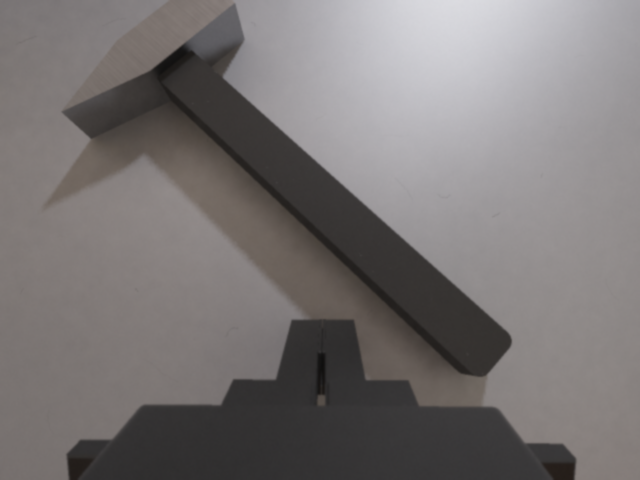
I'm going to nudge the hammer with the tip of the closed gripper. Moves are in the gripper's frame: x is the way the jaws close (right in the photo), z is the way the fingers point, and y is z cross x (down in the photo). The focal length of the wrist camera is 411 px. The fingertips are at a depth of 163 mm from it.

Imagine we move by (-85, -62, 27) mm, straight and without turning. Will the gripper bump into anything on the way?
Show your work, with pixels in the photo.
Path of the gripper's tip: (322, 336) to (130, 179)
Height above the table: 13 mm to 13 mm
Nothing is in the way.
Answer: No
